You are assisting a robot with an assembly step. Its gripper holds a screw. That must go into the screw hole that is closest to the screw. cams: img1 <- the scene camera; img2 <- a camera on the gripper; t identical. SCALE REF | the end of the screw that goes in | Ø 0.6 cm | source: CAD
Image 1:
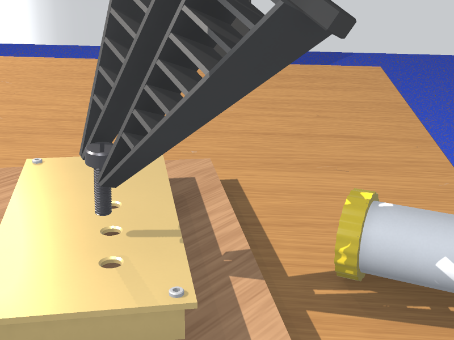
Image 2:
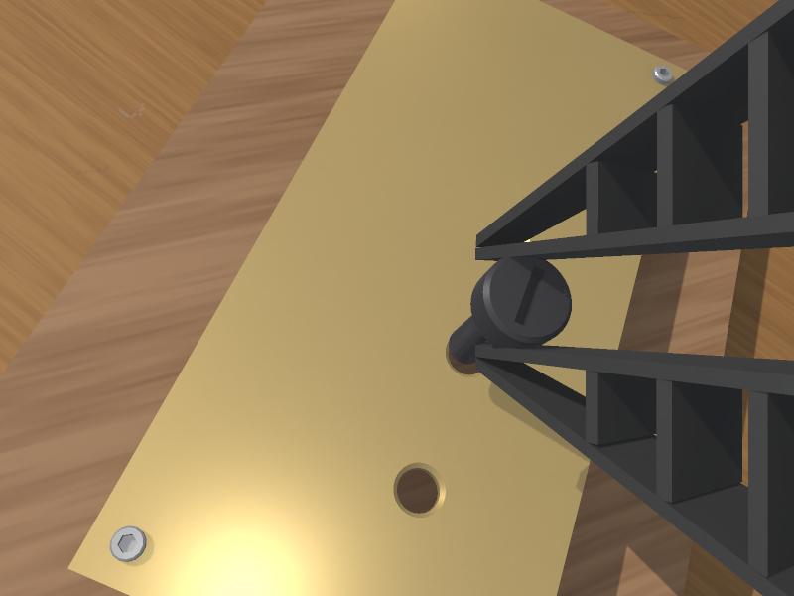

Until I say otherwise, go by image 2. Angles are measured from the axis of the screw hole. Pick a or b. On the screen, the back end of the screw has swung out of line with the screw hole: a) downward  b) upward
a

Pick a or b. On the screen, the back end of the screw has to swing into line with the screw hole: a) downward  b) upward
b

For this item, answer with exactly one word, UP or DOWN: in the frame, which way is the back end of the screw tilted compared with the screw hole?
DOWN

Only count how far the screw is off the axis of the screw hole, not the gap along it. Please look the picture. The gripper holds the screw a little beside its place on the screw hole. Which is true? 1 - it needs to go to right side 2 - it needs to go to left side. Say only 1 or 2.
1

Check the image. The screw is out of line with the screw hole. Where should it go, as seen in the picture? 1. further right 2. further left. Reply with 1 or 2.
1

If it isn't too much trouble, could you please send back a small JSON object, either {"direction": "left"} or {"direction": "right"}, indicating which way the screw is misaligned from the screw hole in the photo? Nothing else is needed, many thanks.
{"direction": "left"}

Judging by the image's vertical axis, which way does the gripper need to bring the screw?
Up

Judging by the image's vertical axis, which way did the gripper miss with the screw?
Down
